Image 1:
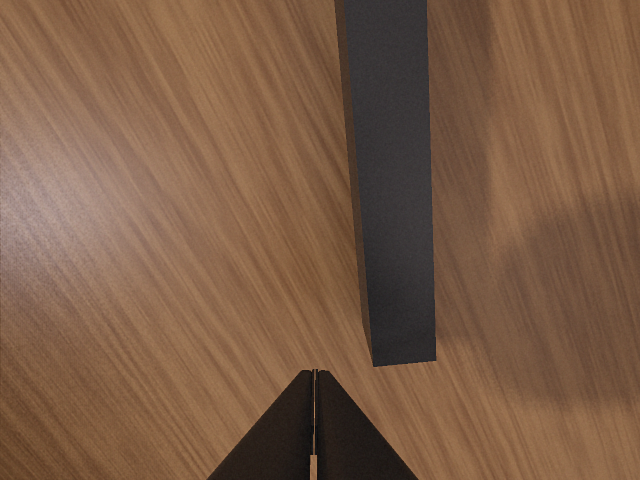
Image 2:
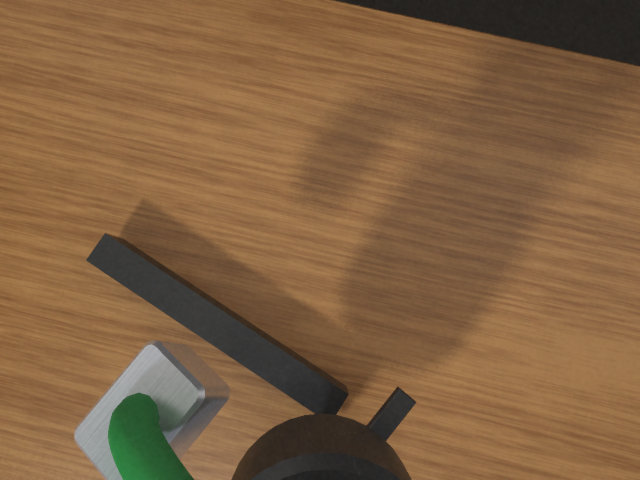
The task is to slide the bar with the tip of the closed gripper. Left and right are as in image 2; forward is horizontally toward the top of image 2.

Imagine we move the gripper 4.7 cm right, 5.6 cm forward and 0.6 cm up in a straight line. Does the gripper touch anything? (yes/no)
no
